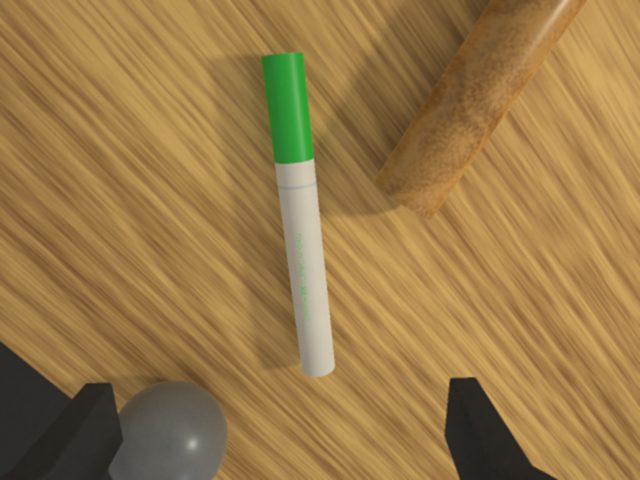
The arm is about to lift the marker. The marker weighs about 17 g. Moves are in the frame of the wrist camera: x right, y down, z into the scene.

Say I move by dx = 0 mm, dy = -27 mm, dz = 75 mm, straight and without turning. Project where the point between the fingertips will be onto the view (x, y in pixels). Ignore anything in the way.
(297, 274)

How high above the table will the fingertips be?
25 mm

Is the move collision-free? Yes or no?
Yes
